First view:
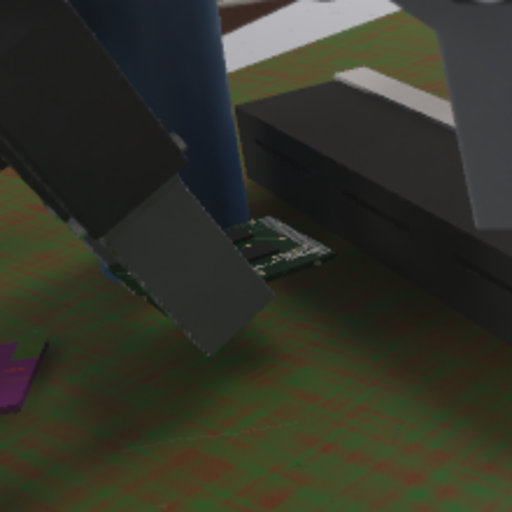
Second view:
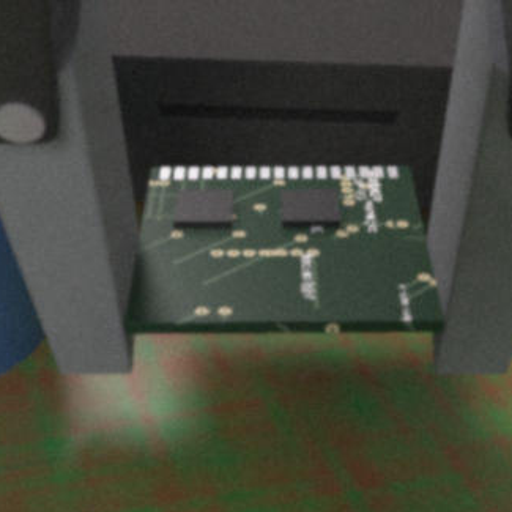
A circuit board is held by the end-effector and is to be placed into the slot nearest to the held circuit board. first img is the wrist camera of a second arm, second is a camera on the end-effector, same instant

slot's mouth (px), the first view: [374, 210]
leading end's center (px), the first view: [302, 235]
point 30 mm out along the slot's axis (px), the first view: [269, 244]
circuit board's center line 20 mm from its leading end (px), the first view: [229, 259]
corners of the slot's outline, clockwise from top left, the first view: [341, 188], [409, 227], [409, 235], [342, 195]
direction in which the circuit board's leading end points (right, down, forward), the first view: [0.78, -0.30, 0.55]
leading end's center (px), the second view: [280, 171]
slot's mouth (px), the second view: [277, 115]
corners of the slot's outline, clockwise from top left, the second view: [159, 104], [396, 112], [395, 125], [159, 117]
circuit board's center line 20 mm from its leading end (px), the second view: [282, 234]
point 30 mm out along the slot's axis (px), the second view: [271, 197]
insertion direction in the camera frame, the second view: [0.02, -0.54, 0.84]
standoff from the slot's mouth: 21.3 mm
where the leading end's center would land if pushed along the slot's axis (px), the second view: [284, 115]
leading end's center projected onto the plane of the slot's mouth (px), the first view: [375, 211]

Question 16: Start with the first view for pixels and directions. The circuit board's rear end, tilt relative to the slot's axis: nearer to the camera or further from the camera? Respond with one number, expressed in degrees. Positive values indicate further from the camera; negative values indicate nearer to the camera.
-2

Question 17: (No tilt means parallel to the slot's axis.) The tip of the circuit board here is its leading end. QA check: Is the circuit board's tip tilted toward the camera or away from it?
The tip is tilted 2° away from the camera.

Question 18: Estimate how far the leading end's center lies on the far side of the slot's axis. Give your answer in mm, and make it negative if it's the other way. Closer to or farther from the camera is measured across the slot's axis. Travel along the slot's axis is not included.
-0.9

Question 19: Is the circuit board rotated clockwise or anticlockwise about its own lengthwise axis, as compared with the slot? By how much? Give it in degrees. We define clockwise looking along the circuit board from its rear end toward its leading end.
1 degree anticlockwise

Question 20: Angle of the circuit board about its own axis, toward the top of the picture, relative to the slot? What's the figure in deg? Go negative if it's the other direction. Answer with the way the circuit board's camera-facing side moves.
1
